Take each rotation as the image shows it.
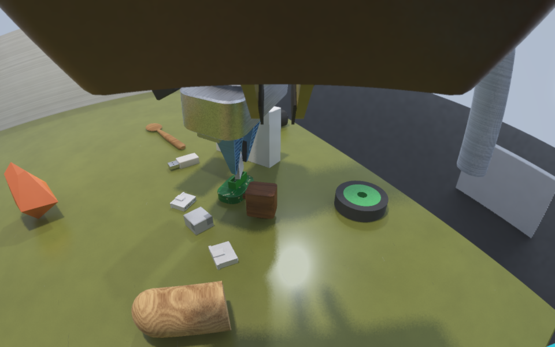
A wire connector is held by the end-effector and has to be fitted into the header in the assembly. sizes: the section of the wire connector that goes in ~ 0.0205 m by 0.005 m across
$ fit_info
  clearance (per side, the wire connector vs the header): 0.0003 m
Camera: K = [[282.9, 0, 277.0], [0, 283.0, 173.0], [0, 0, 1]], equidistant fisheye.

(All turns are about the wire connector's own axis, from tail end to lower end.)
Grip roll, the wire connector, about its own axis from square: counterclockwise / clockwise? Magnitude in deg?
counterclockwise, 17.4°
